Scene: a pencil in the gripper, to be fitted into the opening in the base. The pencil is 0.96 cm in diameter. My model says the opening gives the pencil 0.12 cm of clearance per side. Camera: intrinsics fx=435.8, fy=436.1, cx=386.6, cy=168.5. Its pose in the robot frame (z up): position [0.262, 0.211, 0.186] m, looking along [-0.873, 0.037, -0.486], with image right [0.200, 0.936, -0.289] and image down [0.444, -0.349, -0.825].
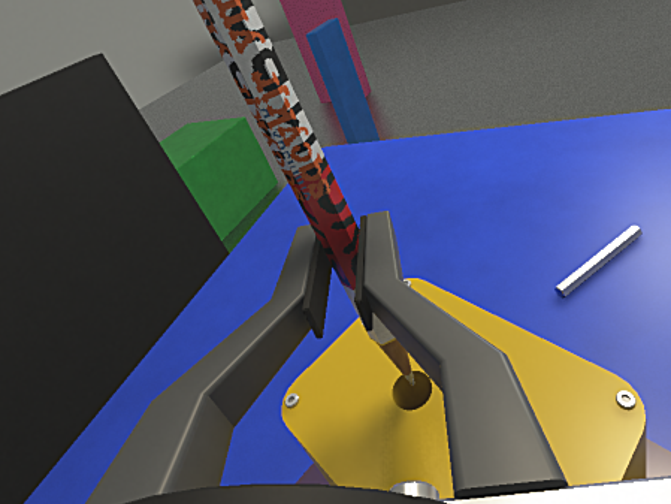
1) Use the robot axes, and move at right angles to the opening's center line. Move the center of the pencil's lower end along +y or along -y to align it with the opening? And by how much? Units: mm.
-y, 1.0 mm

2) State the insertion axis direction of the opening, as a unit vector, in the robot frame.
[0.00, 0.00, -1.00]

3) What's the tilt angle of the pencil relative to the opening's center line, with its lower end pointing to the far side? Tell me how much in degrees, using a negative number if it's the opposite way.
-5

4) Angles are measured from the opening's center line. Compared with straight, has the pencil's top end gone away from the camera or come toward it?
Away

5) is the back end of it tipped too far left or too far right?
left

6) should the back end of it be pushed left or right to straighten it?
right

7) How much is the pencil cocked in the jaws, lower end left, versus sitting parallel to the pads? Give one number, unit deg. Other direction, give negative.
-8

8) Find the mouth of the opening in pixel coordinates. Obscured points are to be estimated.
(412, 389)

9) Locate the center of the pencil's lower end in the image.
(413, 383)

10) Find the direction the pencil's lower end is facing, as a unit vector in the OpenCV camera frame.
[0.34, 0.84, 0.41]

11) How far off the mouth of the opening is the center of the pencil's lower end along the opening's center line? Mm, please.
2.4 mm

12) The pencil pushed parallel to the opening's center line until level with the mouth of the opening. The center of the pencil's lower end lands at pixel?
(415, 388)
